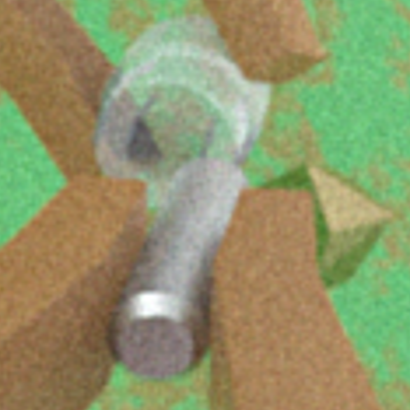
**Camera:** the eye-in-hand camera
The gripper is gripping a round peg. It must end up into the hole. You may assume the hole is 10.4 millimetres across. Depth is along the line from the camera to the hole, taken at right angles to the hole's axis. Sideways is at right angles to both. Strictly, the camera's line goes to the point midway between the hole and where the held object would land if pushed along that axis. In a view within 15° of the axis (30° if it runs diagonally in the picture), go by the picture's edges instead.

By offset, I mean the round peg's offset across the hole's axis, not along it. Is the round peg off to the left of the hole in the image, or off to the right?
It's off to the right.
